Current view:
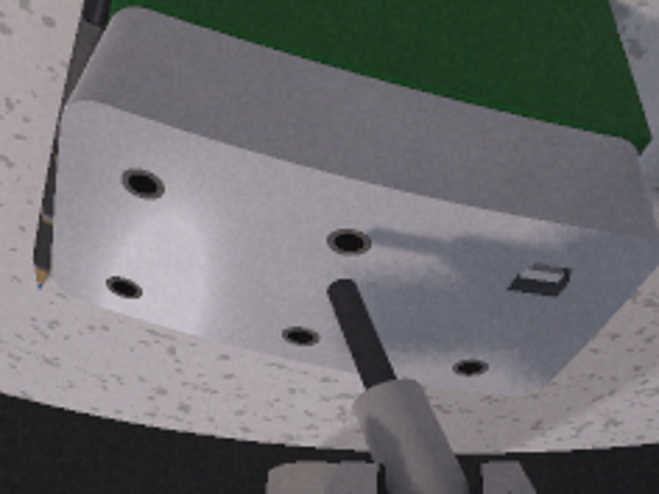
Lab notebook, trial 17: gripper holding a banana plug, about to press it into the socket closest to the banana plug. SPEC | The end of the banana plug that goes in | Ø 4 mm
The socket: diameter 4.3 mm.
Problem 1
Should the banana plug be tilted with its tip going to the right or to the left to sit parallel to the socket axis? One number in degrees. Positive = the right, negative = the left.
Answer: 21
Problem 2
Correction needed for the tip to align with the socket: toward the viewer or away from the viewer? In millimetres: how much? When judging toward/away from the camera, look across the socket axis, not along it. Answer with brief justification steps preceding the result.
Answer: Tip at (340, 284), socket at (349, 242)
Gap along the axis ≈ 10.6 mm
Pushed straight in, it lands at (346, 224)
Its miss has a component of 17.7 px toward the viewer
Scale that way ≈ 4.25 px/mm
Offset = 17.7 / 4.25 = 4.2 mm
So: 4.2 mm away
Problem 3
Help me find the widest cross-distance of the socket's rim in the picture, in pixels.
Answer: 30
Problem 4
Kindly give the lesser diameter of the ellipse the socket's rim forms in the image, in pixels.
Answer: 18
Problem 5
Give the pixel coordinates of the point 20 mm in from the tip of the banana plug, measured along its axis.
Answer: (392, 411)
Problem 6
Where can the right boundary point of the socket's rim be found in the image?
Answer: (364, 243)
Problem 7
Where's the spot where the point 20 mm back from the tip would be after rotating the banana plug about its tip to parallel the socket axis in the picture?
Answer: (328, 418)
